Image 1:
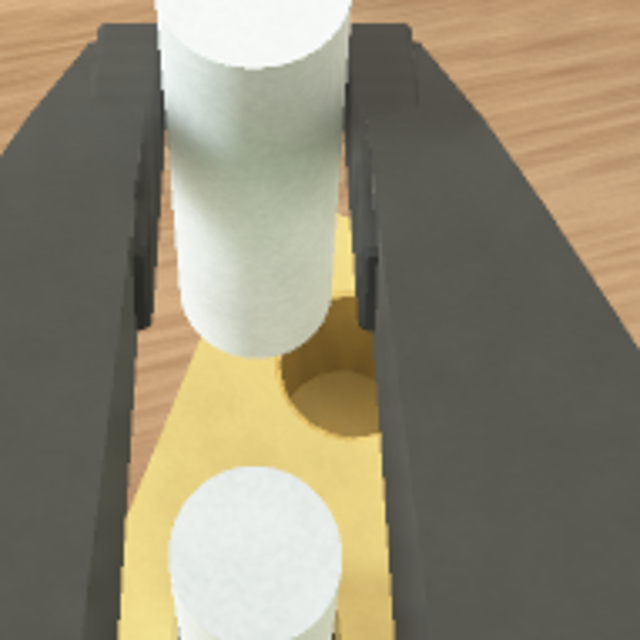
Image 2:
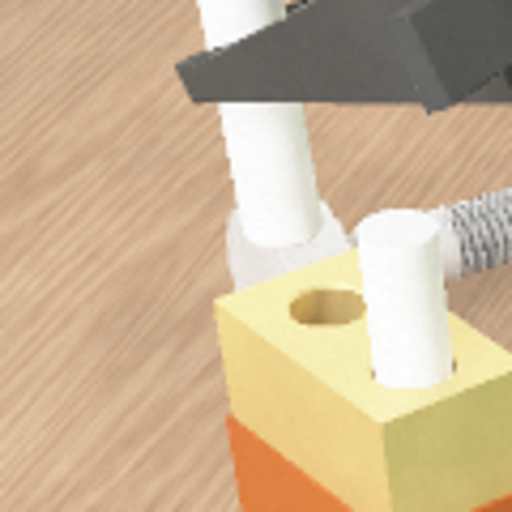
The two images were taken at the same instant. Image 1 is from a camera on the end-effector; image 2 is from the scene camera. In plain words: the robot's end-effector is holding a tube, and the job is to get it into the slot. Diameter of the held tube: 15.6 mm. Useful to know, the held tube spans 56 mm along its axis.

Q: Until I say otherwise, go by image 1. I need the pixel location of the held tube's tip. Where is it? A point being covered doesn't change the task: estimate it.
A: [255, 290]
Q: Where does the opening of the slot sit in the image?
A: [352, 363]
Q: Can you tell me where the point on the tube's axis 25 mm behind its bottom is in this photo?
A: [255, 173]
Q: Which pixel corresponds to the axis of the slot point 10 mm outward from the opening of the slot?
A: [356, 330]
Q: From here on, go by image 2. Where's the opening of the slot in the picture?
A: [328, 305]
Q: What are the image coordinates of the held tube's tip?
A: [284, 231]
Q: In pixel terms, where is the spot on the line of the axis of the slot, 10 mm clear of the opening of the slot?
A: [322, 262]
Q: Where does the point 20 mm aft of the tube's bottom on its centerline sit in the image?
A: [266, 138]
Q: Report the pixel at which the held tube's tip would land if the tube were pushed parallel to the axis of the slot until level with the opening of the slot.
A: [298, 329]
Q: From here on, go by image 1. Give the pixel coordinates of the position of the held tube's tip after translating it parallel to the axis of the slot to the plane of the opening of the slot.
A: [256, 367]
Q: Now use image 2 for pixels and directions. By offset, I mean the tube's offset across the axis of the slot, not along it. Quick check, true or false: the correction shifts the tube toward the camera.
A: False
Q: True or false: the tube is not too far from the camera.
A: True
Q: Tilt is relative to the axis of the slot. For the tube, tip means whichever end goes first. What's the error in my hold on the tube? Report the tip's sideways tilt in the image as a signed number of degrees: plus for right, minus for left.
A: 2°
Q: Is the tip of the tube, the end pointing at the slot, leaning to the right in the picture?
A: Yes
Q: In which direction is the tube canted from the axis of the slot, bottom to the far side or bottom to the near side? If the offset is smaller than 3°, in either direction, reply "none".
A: none
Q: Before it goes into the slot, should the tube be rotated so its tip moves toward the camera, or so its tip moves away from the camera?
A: It should be rotated so its tip moves away from the camera.
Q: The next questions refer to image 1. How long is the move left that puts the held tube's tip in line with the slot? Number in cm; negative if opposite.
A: -1.08
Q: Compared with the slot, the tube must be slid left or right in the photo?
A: Right
